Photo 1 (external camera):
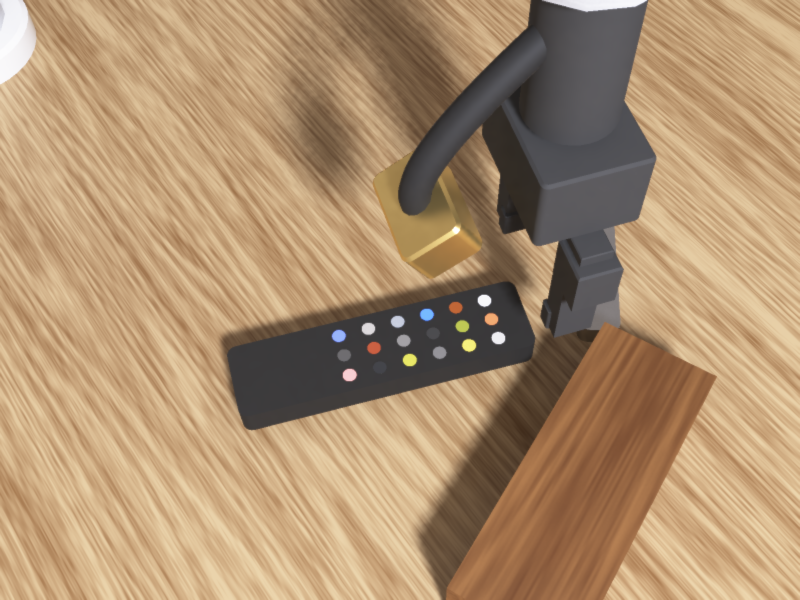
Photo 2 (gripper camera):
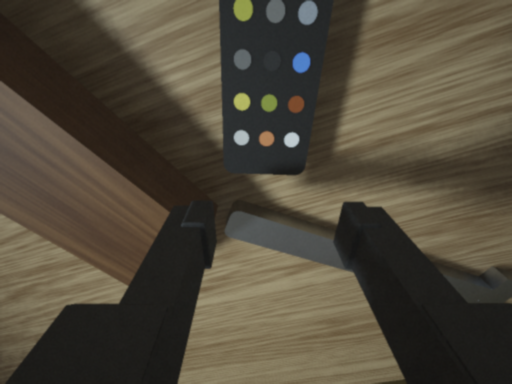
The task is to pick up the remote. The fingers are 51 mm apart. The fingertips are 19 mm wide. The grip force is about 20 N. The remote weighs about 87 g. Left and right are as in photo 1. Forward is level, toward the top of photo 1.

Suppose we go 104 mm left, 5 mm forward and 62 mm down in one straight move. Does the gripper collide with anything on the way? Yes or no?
Yes
